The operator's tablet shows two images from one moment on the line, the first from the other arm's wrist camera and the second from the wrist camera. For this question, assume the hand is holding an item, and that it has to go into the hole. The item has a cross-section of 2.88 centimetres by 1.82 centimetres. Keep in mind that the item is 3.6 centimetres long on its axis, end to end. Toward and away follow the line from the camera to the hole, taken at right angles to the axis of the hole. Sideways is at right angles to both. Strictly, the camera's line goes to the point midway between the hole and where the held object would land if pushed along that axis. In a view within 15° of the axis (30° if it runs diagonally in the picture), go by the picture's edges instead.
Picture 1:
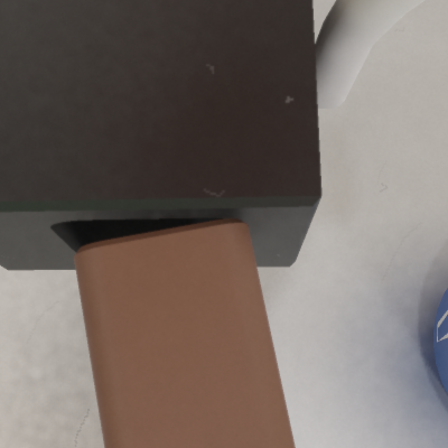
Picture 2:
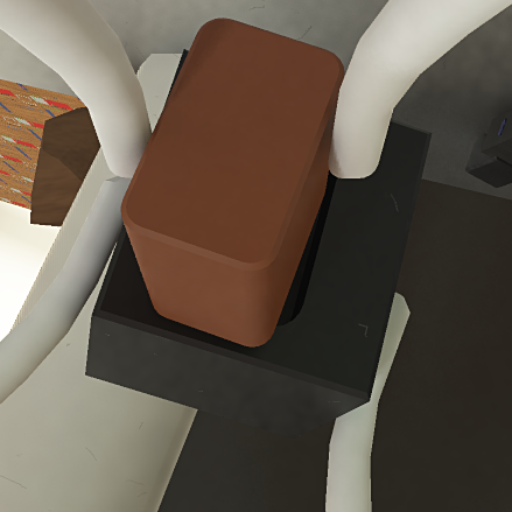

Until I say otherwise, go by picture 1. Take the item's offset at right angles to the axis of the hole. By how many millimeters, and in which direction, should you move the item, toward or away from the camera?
6 mm away from the camera

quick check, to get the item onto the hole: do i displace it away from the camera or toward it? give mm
away from the camera, 6 mm

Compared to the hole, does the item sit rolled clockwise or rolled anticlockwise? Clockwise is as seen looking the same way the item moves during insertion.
Clockwise

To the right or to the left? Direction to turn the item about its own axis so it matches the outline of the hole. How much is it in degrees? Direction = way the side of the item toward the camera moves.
Left, 5°

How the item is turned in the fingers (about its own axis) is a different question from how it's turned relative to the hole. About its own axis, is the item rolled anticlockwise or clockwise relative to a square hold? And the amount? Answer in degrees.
Clockwise, 20°

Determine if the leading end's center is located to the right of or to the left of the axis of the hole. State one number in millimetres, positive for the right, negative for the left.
0

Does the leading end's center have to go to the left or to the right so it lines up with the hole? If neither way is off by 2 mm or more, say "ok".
ok

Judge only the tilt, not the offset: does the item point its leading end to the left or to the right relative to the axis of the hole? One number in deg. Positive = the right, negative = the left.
-10

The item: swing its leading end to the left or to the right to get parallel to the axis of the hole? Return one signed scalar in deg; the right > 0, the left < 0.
10

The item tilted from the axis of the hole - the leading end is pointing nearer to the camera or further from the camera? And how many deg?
Further, 1°
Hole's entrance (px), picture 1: (156, 243)
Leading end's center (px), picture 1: (159, 253)
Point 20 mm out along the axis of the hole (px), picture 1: (157, 416)
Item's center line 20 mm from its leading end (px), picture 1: (193, 434)
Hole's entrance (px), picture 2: (254, 212)
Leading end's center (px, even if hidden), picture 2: (240, 241)
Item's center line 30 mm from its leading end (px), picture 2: (236, 158)
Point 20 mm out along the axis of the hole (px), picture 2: (280, 165)
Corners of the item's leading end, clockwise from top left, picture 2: (220, 143), (325, 178), (263, 348), (151, 308)
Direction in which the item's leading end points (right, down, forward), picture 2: [-0.02, 0.37, 0.93]
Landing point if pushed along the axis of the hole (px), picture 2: (238, 245)
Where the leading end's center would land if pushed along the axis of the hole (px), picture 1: (159, 235)

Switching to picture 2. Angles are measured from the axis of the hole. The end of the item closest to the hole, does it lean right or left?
It leans right.
